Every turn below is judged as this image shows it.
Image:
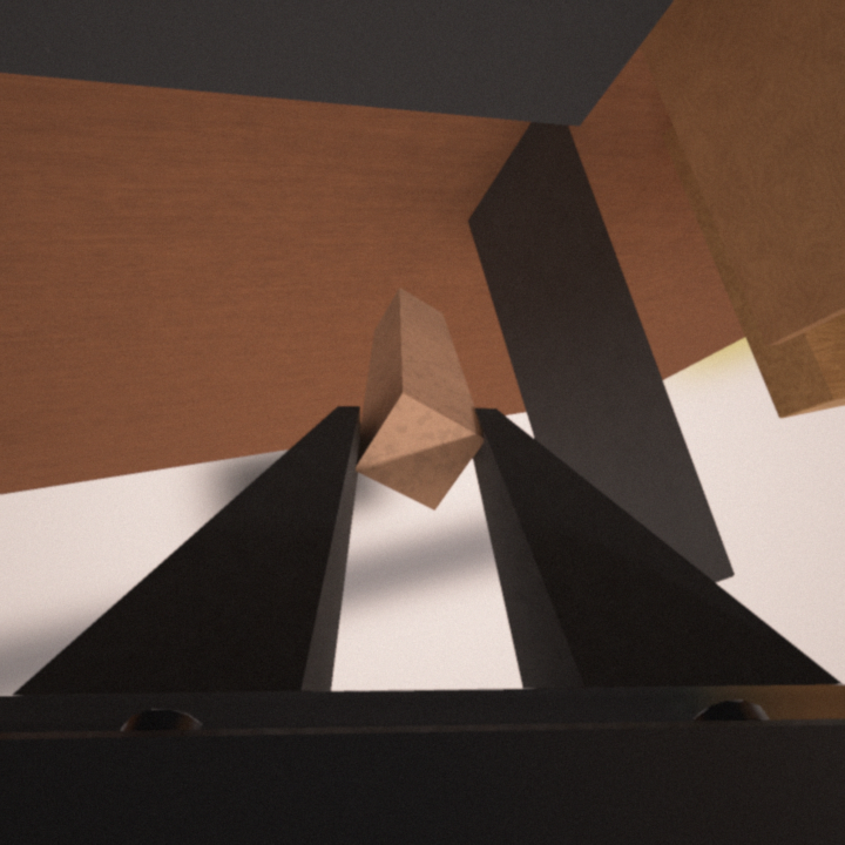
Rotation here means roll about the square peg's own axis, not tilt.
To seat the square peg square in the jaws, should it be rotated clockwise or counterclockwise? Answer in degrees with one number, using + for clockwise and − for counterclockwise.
-30

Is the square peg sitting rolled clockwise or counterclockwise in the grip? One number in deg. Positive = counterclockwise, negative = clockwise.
-30
